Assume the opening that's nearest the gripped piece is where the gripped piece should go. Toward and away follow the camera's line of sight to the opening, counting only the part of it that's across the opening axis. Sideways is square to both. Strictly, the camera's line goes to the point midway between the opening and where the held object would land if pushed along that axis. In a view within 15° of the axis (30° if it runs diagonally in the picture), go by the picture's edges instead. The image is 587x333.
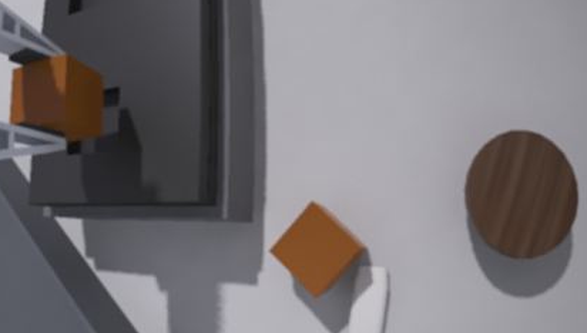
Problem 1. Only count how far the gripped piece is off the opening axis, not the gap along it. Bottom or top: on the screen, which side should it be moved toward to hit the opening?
bottom

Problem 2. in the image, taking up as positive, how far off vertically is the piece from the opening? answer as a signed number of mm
+1.8 mm

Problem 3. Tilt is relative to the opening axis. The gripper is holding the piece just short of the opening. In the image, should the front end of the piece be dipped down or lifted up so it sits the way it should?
up

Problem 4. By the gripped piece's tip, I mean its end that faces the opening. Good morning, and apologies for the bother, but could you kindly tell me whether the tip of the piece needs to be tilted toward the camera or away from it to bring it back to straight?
Toward

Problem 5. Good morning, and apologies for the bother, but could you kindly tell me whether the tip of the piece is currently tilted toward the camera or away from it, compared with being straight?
Away

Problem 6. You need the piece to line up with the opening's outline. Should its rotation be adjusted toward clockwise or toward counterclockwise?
It should be adjusted toward clockwise.

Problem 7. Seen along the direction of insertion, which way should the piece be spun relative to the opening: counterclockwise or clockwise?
It should be spun clockwise.

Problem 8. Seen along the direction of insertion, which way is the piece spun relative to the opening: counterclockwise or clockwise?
It's spun counterclockwise.

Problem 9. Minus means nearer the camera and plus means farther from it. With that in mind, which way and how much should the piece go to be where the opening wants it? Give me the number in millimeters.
+3.1 mm

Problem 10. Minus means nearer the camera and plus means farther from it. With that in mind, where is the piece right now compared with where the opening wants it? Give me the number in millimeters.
-3.1 mm

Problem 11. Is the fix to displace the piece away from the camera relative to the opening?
Yes
